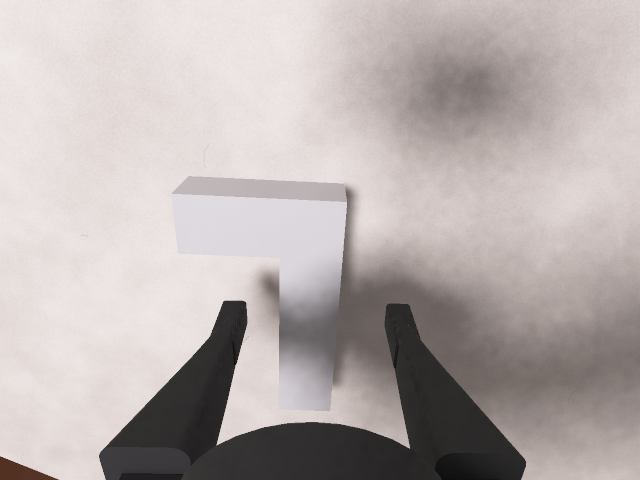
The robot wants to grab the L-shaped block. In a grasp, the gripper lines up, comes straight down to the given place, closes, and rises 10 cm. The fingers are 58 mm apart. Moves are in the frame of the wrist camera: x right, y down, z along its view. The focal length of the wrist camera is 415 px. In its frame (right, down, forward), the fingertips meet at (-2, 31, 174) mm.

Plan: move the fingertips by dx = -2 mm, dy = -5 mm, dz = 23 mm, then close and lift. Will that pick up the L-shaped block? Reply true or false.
true
